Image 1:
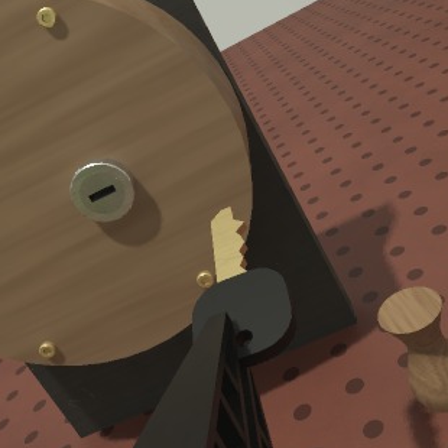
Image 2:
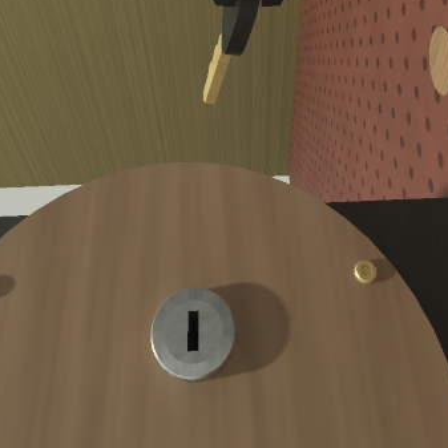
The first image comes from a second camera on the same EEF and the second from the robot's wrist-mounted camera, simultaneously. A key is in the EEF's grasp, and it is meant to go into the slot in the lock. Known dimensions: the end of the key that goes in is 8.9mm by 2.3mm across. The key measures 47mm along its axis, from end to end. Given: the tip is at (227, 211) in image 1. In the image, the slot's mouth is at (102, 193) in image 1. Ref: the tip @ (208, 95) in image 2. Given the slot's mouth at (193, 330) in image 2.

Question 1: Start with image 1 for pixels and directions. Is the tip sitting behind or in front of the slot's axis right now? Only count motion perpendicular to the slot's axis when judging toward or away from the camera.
In front
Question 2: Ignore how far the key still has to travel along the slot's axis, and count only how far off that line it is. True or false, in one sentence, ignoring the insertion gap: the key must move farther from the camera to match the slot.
True, it must move farther from the camera.
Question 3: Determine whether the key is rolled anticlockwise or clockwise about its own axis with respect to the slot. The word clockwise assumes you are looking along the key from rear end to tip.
Clockwise
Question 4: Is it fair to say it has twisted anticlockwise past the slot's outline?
No
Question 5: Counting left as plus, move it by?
36.3 mm
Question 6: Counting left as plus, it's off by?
-36.3 mm
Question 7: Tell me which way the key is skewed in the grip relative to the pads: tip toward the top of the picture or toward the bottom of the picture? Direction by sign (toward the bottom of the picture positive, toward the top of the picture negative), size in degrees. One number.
-13
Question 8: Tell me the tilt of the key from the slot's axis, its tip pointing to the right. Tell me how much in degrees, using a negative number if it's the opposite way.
-8
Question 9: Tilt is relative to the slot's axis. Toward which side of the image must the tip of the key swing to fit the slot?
Right
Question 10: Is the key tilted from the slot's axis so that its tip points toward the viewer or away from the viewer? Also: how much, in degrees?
Toward, 11 degrees
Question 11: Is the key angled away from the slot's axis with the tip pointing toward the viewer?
Yes
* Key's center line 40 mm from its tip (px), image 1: (245, 333)
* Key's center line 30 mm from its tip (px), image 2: (234, 12)
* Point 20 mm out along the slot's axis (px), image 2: (186, 307)
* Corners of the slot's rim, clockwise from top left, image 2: (187, 311), (198, 310), (198, 351), (187, 351)
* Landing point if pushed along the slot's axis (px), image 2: (215, 174)
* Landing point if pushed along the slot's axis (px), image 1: (227, 154)
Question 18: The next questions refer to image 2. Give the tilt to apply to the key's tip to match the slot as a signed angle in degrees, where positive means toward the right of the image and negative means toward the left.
+13°
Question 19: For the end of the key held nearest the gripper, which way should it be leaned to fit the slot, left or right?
left
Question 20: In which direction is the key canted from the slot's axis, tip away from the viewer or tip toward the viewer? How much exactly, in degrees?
Away, 3 degrees
